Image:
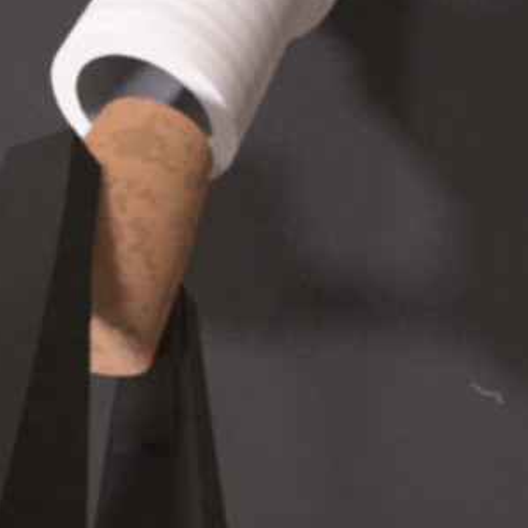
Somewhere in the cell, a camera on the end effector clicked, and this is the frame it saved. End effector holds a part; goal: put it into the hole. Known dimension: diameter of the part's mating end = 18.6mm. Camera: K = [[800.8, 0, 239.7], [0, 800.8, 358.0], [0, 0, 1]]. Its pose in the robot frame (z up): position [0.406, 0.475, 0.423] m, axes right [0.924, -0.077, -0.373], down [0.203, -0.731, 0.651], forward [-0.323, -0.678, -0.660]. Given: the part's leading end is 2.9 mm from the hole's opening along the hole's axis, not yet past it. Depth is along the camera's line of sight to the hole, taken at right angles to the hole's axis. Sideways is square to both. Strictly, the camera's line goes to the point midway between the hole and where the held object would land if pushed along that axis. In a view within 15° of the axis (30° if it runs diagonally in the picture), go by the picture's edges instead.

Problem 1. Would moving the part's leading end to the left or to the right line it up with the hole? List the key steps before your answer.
Tip at (155, 144), hole at (143, 115)
Gap along the axis ≈ 2.9 mm
Pushed straight in, it lands at (164, 128)
Its miss has a component of 24.4 px to the right
Scale that way ≈ 8.01 px/mm
Offset = 24.4 / 8.01 = 3.0 mm
Answer: Left
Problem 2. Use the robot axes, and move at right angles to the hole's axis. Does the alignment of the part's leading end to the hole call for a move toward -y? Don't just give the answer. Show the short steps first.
Move to the right ≈ -3.0 mm, along [0.81, -0.56, -0.17]
Move away from the viewer ≈ -0.1 mm, along [-0.59, -0.78, -0.23]
y: -3.0 × -0.56 + -0.1 × -0.78 = 1.8 mm
Answer: No
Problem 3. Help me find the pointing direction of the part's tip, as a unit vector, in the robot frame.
[-0.04, 0.30, -0.95]
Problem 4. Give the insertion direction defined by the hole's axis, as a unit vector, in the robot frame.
[0.00, 0.29, -0.96]
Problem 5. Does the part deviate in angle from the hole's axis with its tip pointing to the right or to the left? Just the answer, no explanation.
Left
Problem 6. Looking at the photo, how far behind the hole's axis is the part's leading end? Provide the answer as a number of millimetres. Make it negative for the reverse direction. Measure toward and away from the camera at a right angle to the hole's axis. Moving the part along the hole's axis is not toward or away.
0.1
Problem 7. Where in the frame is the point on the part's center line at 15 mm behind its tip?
(112, 236)
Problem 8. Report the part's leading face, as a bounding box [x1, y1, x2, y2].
[98, 97, 213, 186]
